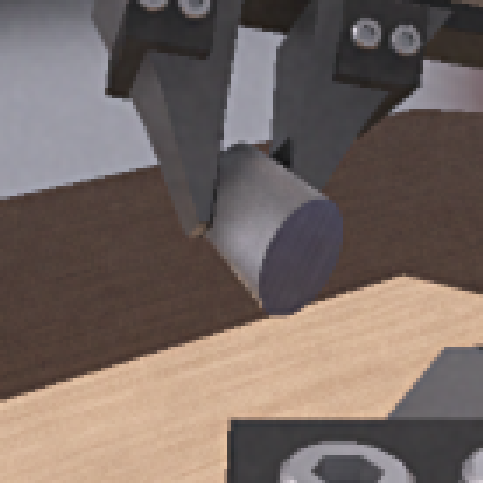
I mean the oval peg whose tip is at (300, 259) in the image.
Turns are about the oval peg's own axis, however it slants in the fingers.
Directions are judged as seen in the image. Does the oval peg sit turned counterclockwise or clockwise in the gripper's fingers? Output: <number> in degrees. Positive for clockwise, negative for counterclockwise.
+14
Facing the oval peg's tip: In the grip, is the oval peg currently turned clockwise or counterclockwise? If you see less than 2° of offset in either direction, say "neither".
Clockwise
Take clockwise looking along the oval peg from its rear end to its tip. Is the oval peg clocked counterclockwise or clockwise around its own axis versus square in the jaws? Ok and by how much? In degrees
14° counterclockwise
